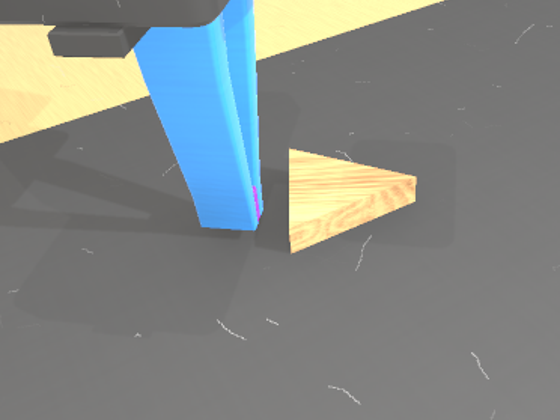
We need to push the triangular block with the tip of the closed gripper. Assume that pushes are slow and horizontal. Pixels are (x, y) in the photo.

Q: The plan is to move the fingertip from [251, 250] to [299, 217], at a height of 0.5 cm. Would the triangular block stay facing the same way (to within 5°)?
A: No.
